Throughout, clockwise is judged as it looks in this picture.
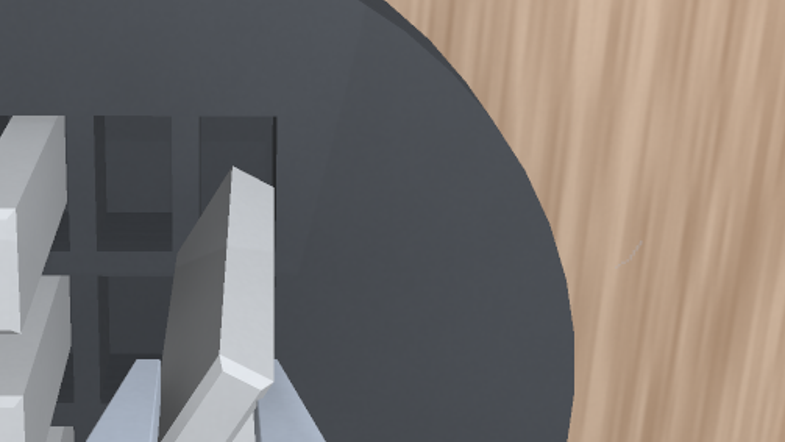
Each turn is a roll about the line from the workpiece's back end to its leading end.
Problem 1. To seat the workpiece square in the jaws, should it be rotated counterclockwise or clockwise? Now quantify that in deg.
29° counterclockwise

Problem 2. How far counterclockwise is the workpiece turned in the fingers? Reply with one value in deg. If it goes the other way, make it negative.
-29
